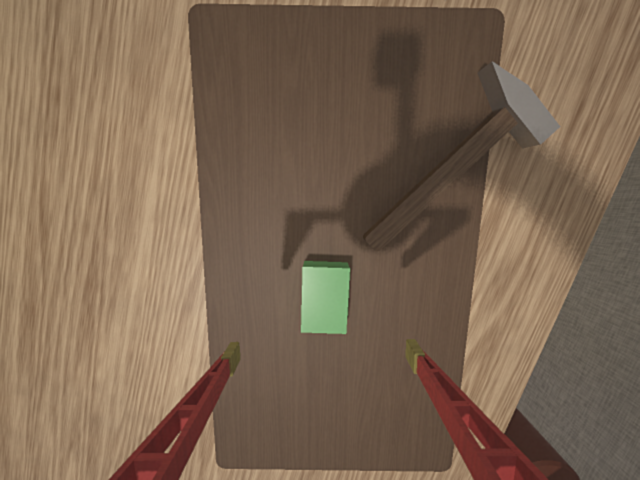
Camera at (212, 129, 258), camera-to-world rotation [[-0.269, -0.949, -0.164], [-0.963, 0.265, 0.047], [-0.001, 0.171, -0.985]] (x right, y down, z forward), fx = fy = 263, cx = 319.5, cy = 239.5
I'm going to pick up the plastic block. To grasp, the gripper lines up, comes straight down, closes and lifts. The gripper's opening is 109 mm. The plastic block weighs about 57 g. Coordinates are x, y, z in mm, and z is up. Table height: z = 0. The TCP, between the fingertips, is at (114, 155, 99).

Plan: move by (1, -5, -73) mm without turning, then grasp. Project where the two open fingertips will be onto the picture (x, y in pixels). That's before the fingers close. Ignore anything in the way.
(268, 302) and (384, 300)

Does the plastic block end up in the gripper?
No
